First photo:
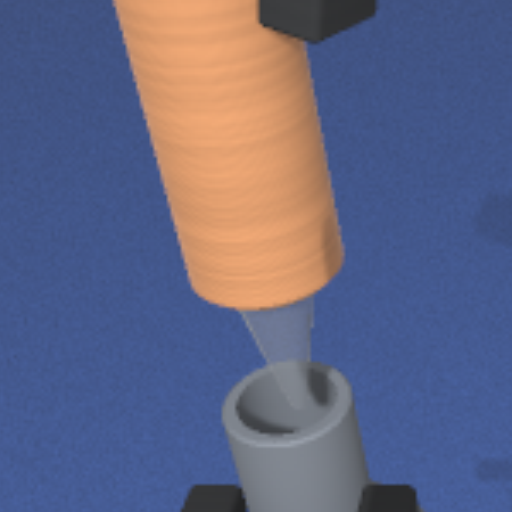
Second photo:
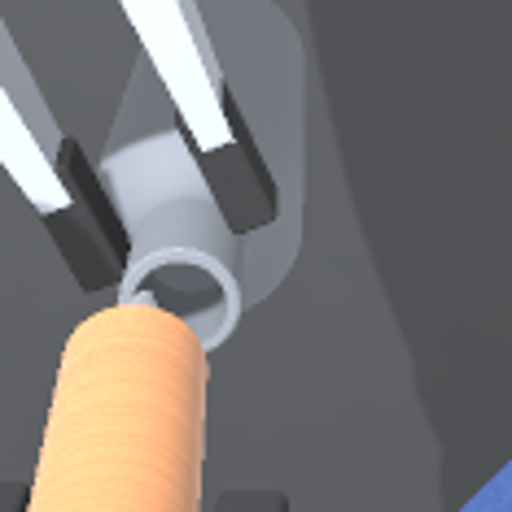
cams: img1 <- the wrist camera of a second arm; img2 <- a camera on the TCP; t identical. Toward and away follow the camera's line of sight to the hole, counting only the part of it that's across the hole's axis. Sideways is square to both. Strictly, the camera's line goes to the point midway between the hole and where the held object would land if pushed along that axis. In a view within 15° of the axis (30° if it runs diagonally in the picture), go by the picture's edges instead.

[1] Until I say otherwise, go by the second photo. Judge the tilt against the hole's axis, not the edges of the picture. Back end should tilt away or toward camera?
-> toward
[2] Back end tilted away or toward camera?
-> away
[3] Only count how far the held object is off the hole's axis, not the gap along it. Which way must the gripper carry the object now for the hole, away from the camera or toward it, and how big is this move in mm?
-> Away from the camera, 1 mm.
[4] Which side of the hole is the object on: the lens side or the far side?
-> the lens side
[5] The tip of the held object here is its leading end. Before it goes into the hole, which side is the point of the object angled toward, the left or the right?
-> It's angled toward the left.
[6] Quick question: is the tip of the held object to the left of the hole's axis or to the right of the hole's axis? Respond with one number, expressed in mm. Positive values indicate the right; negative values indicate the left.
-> -4
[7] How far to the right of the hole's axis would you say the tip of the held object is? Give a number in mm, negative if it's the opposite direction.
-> -4
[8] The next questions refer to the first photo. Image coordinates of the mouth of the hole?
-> (286, 400)
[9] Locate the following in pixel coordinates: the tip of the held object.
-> (299, 403)
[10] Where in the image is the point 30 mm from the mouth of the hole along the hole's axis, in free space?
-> (234, 184)
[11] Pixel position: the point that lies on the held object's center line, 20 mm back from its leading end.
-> (265, 257)
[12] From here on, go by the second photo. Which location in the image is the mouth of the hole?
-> (180, 305)
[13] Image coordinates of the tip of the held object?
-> (145, 296)
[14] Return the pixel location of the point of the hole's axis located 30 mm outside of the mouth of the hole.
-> (160, 412)
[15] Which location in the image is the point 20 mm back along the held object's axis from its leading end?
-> (134, 371)
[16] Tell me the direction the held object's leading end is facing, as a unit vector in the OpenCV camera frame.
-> [-0.16, -0.42, 0.89]
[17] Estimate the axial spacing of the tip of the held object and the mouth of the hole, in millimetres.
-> 3 mm
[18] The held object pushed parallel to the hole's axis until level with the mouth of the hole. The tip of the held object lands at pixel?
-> (147, 288)
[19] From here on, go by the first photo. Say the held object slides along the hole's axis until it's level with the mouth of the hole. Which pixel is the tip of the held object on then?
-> (303, 421)
